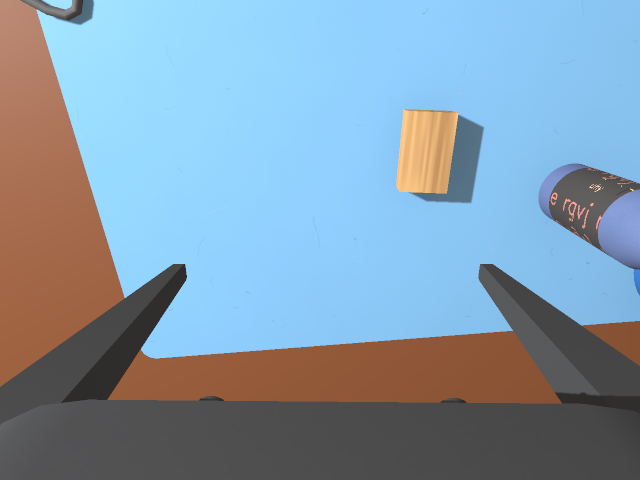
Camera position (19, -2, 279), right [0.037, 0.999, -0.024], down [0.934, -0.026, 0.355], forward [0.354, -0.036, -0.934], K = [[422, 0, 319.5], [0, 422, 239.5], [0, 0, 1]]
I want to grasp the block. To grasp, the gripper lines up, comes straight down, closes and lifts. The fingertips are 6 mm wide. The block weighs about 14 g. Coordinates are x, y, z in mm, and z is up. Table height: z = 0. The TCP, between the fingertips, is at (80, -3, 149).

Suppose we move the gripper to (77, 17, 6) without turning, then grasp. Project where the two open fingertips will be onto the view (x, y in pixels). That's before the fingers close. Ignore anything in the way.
(286, 174) and (438, 173)

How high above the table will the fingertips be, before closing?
6 mm

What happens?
A finger hits the block on the way in.

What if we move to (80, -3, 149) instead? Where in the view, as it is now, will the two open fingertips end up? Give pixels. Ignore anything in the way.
(188, 270) and (481, 270)

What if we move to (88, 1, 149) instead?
(201, 293) and (488, 293)

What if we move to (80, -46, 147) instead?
(68, 270) and (352, 270)

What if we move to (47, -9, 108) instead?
(192, 154) and (438, 152)

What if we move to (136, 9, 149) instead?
(238, 402) and (496, 404)

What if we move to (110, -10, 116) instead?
(205, 302) and (432, 302)

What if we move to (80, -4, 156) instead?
(177, 280) and (482, 280)

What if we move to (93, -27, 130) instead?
(149, 280) and (399, 280)
